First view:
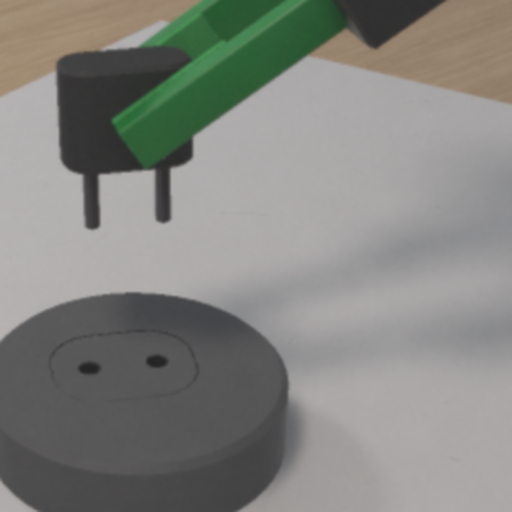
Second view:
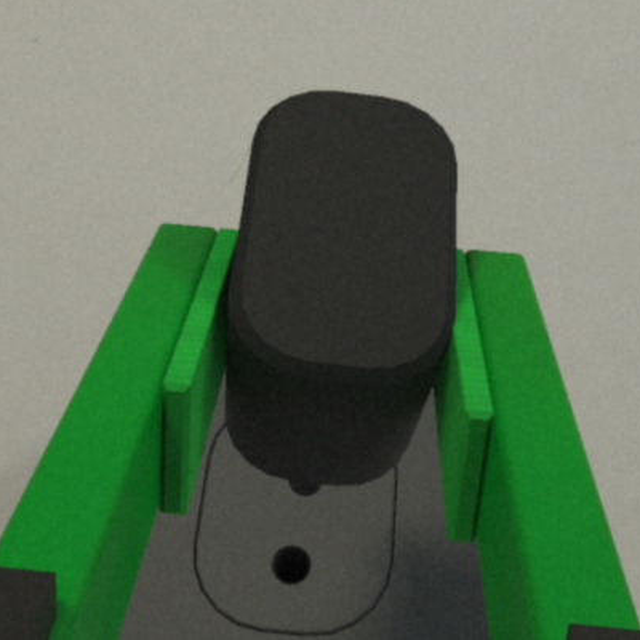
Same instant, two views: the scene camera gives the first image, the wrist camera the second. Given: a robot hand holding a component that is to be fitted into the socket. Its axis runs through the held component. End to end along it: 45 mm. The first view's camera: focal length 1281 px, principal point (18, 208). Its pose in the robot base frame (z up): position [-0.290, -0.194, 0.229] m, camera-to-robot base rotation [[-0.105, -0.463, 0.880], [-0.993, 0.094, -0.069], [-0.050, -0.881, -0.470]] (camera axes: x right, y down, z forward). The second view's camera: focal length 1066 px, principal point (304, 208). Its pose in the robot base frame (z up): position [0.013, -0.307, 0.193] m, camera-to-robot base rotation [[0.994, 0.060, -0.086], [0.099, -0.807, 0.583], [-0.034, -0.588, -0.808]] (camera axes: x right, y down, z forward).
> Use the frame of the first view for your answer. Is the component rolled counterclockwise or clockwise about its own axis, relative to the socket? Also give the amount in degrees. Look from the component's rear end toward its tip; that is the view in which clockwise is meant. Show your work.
Across its tip, its midline runs from (84, 228) to (170, 220)
Matched to the socket, that would run from (84, 228) to (171, 220)
So it's rolled about 1° counterclockwise
So: Counterclockwise, 1°
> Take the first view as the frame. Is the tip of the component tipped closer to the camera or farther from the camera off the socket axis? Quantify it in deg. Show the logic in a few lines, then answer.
If it were straight, the component would be seen about 61° from end-on
It's seen about 68° from end-on
Its rear end leans 68 - 61 = 7° farther from the camera, so its tip points closer to the camera
So: Closer, 7°
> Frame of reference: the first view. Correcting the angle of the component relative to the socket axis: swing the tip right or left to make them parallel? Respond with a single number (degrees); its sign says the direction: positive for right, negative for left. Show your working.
Tip at (128, 224)
30 mm back along its center line: (125, 116)
If it were straight, that would be at (126, 120)
The difference has a component of 1.6 px left
At about 3.93 px/mm, that's 1.6 / 3.93 = 0.4 mm
Its rear end leans asin(0.4 / 30) = 1° that way, so its tip points right
So: -1
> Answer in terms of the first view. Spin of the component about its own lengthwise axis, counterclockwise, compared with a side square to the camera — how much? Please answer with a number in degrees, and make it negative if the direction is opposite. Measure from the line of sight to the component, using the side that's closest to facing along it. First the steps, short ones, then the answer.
Across its tip, its midline runs from (84, 228) to (170, 220)
Square to the camera, that would run from (84, 225) to (172, 223)
So it's rolled about 10° counterclockwise
So: 10
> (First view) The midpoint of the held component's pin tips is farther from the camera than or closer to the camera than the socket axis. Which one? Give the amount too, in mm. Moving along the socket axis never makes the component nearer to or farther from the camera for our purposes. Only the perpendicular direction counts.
Farther, 4.1 mm
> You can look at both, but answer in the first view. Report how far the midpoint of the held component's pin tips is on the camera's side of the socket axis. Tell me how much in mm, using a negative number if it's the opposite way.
-4.1
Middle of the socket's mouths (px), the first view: (123, 364)
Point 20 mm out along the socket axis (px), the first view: (122, 303)
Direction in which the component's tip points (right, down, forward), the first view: [0.06, 0.93, 0.37]
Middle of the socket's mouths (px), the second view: (297, 507)
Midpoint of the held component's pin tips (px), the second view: (311, 411)
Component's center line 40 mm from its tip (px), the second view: (344, 247)
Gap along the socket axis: 42.3 mm
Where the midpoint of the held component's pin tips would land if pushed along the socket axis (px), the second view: (318, 523)
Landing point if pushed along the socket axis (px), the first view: (129, 356)
